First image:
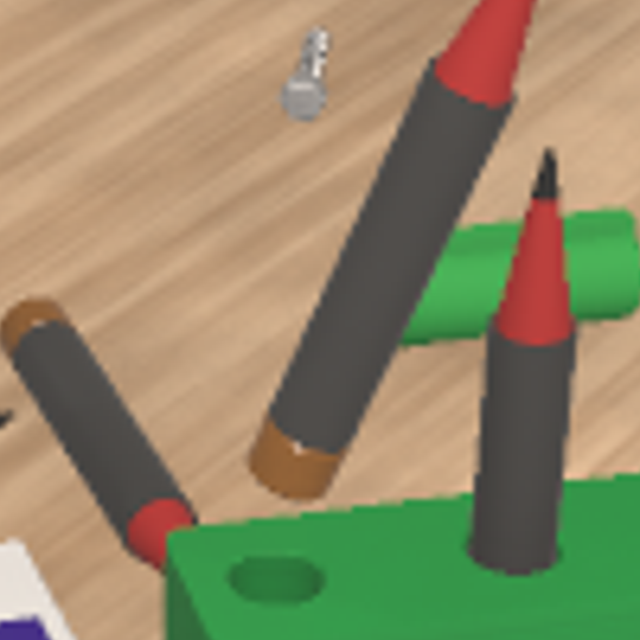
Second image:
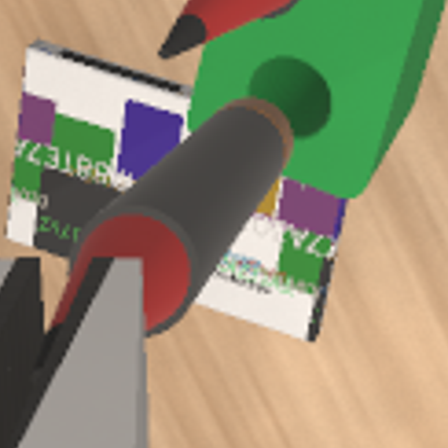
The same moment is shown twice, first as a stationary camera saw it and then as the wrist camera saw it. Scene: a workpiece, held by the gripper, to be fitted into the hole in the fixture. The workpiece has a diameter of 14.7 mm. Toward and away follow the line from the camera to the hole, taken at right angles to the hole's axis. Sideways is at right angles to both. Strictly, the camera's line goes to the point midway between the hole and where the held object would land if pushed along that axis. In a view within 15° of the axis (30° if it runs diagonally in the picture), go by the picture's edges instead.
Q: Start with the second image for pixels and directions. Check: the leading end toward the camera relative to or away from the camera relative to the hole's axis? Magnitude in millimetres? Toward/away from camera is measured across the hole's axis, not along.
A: toward, 0.8 mm
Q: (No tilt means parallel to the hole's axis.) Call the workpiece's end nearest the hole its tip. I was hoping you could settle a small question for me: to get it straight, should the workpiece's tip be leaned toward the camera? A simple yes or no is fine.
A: Yes
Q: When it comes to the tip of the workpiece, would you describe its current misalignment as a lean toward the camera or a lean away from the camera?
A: Away
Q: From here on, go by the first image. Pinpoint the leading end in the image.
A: [285, 477]
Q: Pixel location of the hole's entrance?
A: [275, 577]
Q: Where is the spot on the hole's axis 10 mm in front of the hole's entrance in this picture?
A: [278, 526]
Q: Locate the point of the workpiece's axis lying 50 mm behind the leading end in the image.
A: [403, 227]
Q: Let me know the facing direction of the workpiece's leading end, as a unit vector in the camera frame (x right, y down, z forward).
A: [-0.34, 0.75, 0.56]
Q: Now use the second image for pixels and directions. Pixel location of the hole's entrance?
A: [288, 98]
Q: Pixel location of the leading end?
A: [250, 140]
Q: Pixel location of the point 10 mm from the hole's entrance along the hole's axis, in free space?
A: [269, 122]
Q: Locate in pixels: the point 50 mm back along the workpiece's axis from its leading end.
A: [186, 212]
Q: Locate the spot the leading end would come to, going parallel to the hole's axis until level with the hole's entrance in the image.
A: [288, 93]
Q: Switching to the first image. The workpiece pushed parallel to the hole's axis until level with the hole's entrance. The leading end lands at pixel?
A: [280, 575]
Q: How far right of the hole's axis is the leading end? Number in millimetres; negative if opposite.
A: 0.8
